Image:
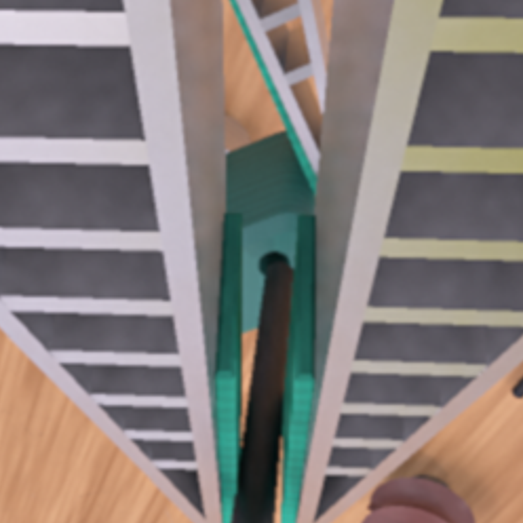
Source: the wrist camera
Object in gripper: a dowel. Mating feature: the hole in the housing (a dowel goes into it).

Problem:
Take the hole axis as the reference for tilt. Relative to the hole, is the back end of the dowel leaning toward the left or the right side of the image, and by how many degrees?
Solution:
Toward the left side, 3 degrees
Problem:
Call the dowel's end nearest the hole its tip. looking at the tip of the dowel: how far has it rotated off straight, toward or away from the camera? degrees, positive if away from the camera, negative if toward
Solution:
+6°
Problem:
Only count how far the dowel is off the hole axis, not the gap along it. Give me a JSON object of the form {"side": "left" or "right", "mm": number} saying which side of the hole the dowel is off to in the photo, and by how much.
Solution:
{"side": "right", "mm": 0.9}
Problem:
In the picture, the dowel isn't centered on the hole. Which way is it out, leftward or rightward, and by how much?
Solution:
Rightward, 0.9 mm
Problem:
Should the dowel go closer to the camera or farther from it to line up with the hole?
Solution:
Farther
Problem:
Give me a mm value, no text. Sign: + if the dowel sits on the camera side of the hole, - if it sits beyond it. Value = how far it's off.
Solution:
1.0
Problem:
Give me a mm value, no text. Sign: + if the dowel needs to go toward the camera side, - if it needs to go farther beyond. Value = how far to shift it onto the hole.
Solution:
-1.0
